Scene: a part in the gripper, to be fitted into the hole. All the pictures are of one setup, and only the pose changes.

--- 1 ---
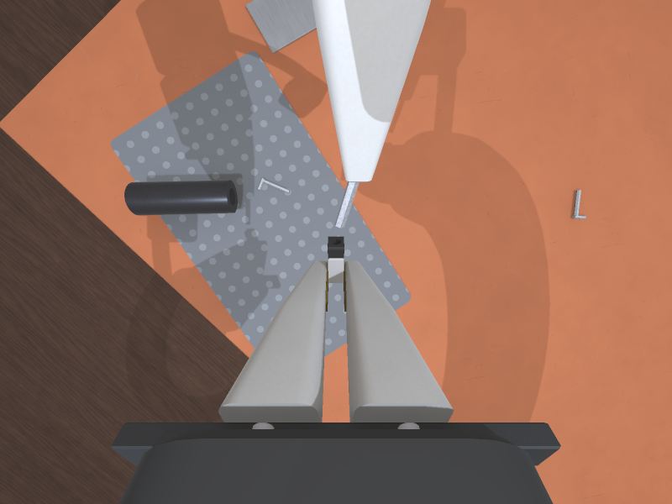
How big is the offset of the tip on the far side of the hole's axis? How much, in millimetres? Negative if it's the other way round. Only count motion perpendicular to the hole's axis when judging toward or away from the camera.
-0.1
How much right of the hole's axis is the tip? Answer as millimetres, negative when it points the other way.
+1.4

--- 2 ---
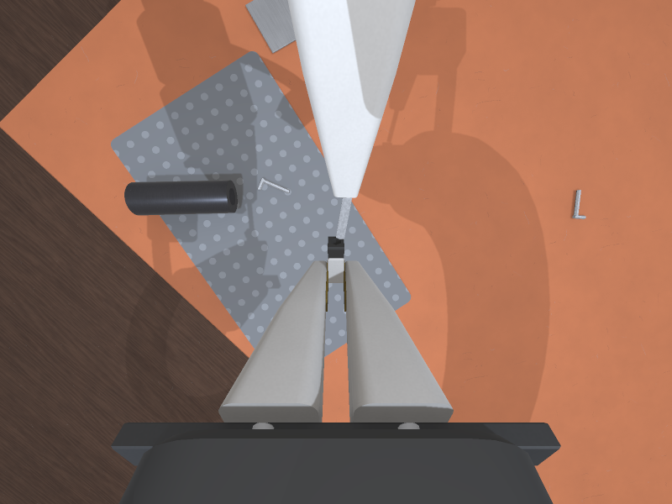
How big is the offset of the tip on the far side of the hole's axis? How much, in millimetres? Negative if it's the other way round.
+2.5
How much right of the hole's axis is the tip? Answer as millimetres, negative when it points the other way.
+1.9

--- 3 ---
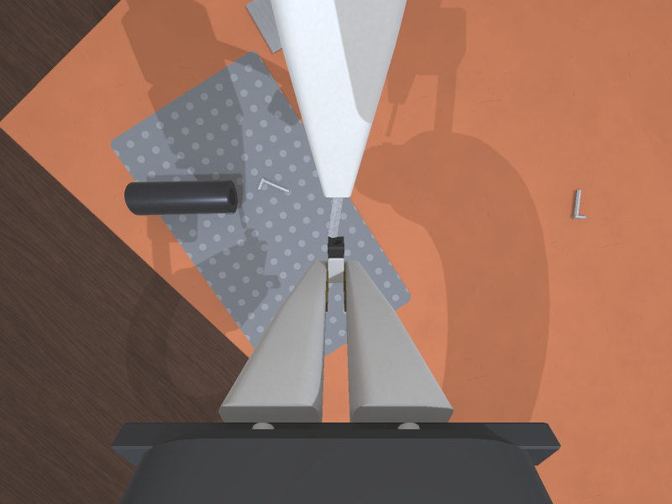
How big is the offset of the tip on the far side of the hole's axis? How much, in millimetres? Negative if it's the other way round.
-3.3
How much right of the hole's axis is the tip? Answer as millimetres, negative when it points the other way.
-1.6

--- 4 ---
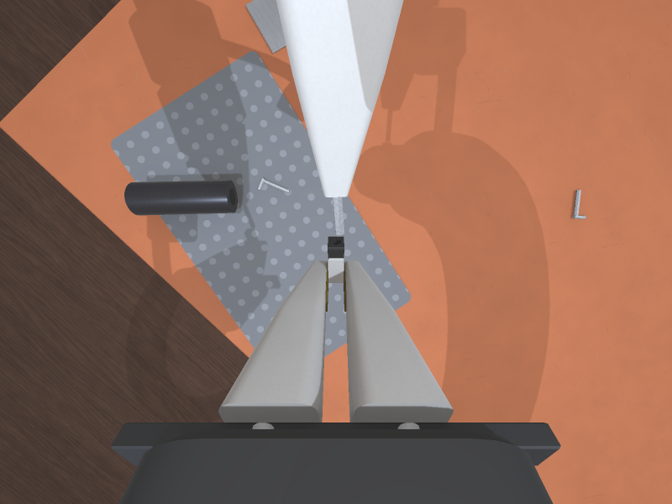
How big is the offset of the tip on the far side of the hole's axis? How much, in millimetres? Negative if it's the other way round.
+6.1
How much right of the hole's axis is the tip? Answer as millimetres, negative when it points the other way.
+1.9

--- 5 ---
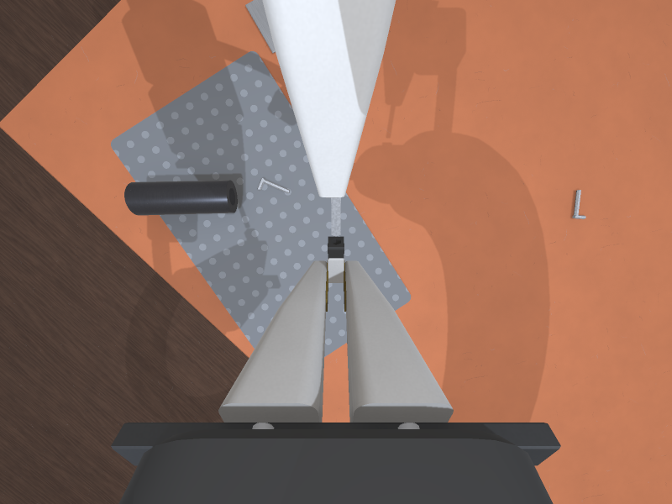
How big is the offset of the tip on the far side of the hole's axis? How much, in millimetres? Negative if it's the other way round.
0.0
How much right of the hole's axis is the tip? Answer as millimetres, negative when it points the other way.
0.0

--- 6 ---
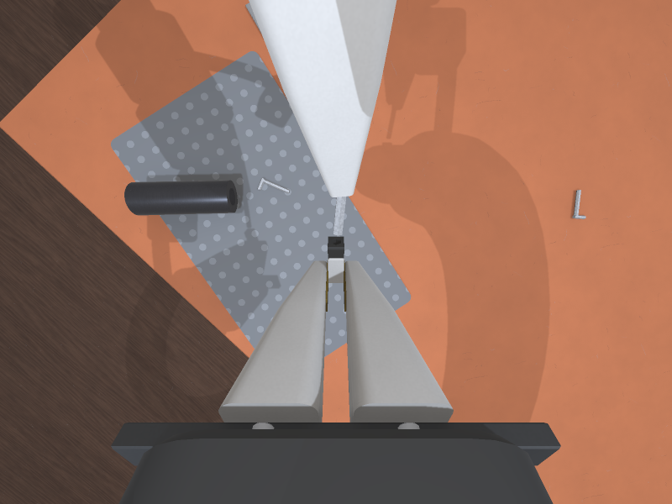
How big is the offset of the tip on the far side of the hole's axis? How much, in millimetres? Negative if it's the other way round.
+1.0
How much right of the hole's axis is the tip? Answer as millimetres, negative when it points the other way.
+0.7

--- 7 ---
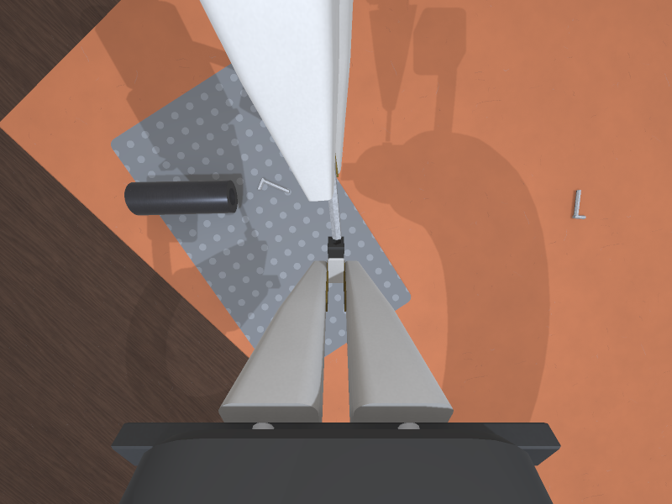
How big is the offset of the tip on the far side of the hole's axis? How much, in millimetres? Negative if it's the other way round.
+1.5
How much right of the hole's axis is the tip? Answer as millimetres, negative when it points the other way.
+0.5

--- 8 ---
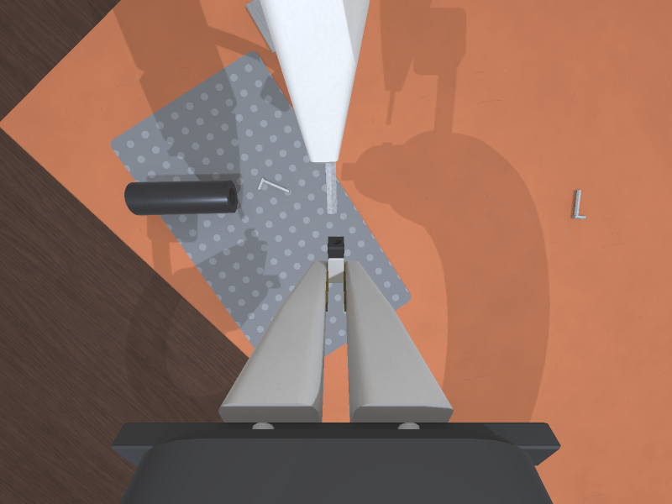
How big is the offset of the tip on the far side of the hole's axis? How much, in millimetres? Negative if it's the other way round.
+0.2
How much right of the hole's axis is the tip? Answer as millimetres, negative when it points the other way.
-1.8
